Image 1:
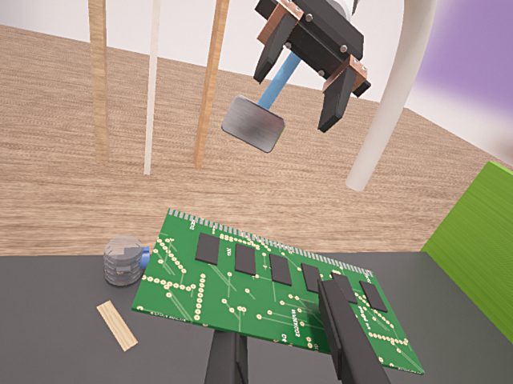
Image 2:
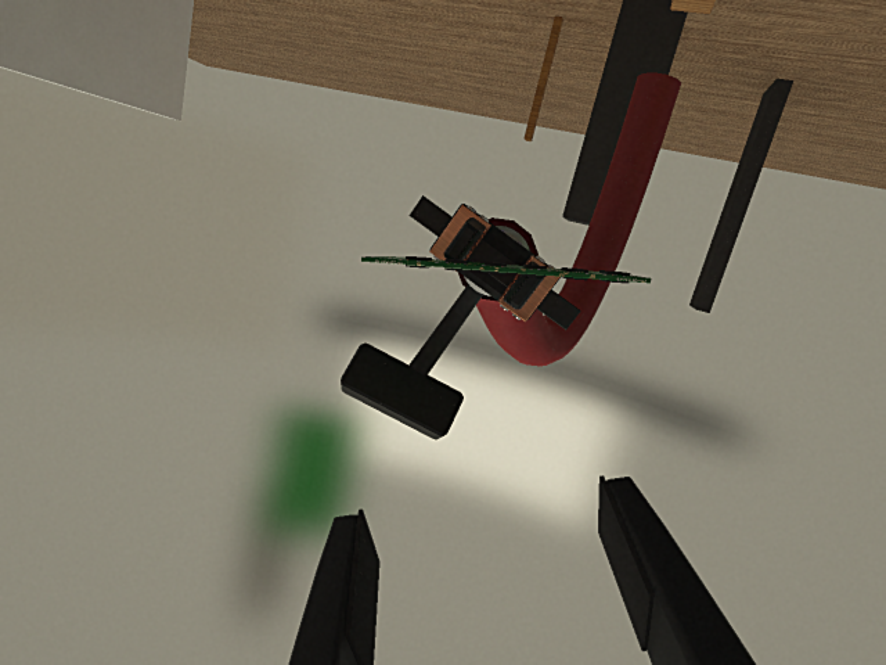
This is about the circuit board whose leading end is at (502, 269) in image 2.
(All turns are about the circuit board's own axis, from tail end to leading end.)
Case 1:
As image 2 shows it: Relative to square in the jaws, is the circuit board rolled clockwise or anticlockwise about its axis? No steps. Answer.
Anticlockwise

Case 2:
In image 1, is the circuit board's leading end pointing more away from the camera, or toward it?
Away
